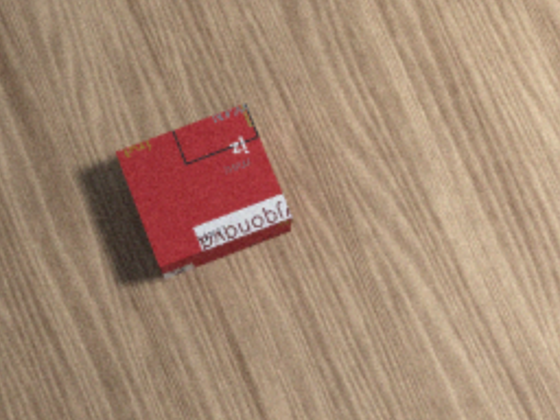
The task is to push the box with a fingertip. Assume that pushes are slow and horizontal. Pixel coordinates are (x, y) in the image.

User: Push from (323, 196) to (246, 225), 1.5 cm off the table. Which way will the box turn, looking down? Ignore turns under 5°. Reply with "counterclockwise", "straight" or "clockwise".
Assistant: clockwise
